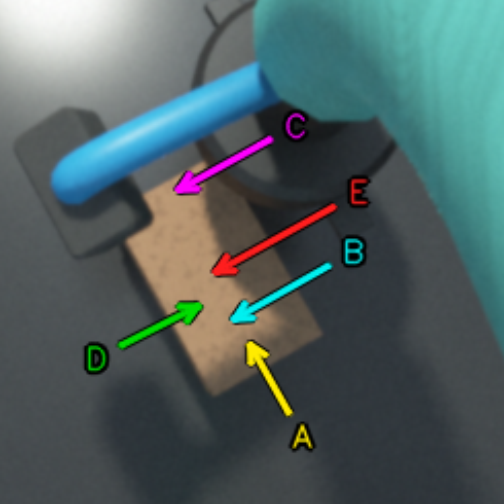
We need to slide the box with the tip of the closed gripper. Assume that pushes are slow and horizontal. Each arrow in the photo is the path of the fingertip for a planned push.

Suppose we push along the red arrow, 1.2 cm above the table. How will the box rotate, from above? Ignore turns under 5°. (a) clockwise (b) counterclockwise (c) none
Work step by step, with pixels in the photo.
The push goes from (333, 207) to (216, 271).
In the photo, it goes mostly left.
The center of mass is at (212, 276).
The push's line passes through the center of mass.
Pushing left, through the center of mass, slides it with almost no turn.
Answer: c
